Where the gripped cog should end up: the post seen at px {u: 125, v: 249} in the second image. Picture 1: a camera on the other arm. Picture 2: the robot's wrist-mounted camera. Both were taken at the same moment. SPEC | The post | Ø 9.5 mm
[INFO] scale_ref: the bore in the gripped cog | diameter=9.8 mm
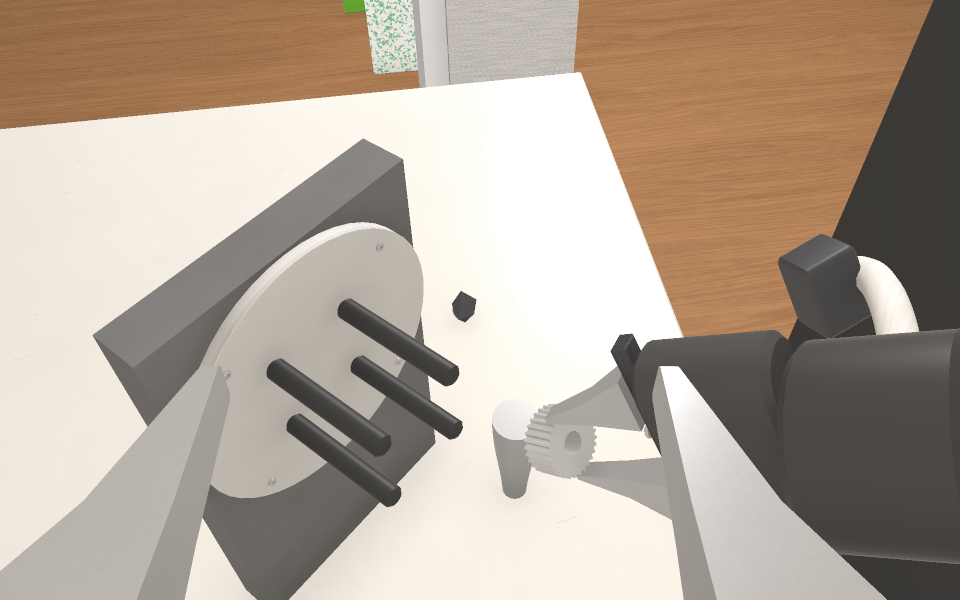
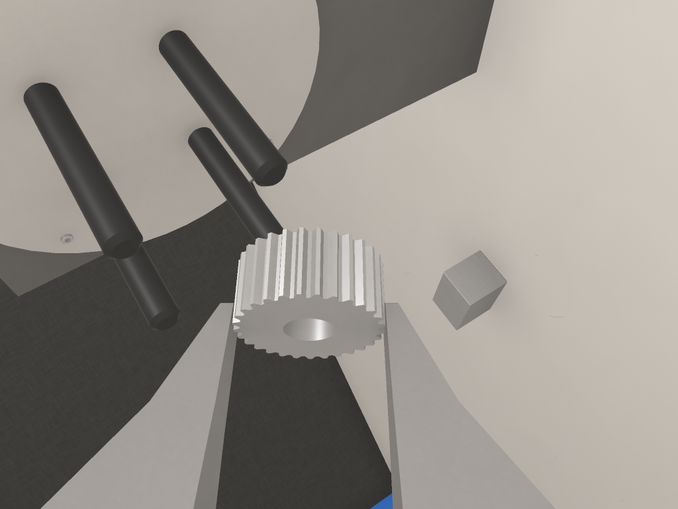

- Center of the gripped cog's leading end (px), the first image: (549, 438)
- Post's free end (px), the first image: (454, 378)
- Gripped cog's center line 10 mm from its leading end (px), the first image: (566, 441)
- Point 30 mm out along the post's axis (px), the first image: (516, 417)
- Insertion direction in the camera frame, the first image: [-0.79, -0.46, 0.42]
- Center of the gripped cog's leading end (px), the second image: (311, 267)
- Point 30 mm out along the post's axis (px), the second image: (181, 351)
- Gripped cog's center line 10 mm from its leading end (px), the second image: (309, 313)
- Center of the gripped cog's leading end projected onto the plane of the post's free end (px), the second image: (226, 152)
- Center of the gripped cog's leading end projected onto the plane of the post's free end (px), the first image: (480, 393)
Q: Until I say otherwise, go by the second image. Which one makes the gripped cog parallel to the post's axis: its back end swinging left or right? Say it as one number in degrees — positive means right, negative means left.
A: 33
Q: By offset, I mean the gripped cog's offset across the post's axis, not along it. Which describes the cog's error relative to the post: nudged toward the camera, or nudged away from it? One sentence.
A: It's nudged toward the camera.
